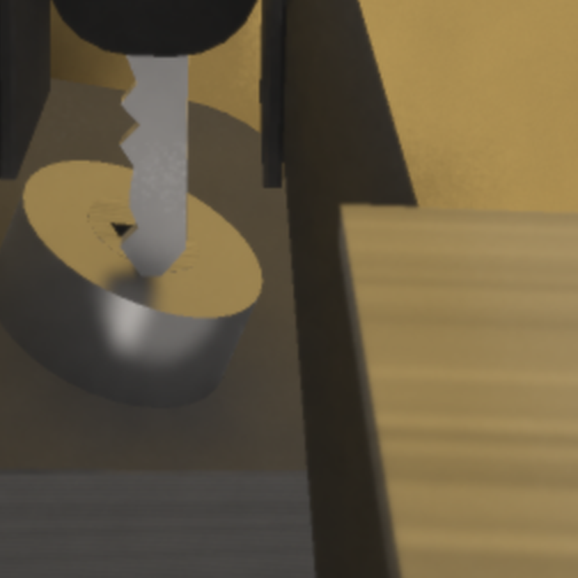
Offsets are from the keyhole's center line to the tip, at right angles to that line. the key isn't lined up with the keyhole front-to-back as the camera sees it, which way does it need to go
back, away from the camera
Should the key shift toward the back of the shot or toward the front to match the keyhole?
Toward the back
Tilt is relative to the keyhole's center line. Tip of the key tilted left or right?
Right
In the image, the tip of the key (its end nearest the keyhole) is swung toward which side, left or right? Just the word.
right
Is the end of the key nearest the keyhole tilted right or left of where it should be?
right
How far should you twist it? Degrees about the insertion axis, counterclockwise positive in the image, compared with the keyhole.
+28
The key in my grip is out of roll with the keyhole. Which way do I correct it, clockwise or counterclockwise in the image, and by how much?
Counterclockwise, by 28°.
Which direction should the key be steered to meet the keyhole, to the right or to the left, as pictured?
It should be steered to the left.
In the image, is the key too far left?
No
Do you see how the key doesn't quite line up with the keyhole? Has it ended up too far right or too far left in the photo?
It's ended up too far right.
